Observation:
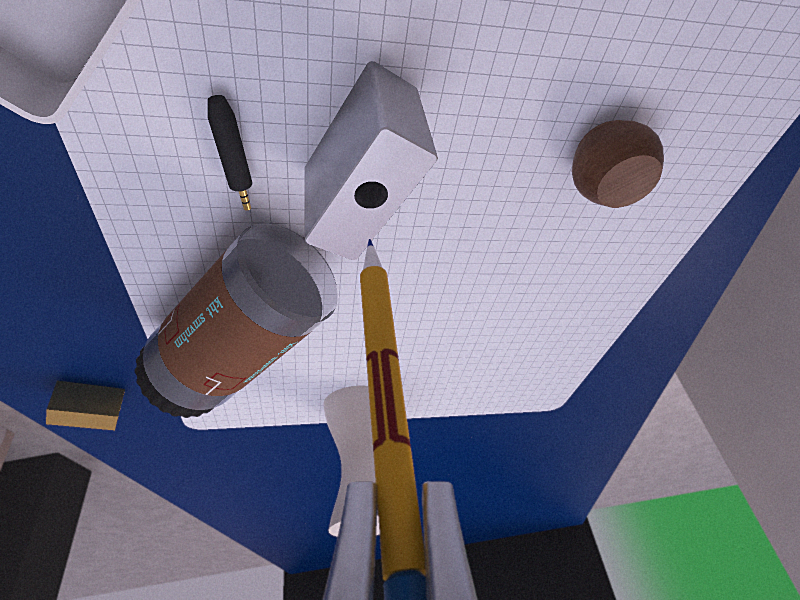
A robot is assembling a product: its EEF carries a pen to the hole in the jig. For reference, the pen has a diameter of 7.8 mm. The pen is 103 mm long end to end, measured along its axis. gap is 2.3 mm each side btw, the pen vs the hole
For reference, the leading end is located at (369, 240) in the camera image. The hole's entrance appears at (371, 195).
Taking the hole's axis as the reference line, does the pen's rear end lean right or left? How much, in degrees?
1° left
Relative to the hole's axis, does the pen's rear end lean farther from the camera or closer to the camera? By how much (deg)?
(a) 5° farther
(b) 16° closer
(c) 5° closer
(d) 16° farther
c
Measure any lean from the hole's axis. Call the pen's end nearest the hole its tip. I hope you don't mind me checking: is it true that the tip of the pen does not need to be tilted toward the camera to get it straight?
No
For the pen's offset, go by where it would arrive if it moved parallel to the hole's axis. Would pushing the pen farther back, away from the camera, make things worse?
No
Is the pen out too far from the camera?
No
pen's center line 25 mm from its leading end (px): (375, 298)
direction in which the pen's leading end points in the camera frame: [-0.11, -0.71, 0.69]
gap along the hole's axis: 33.4 mm
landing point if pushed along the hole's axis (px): (361, 173)
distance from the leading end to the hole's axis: 10.1 mm
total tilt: 5°
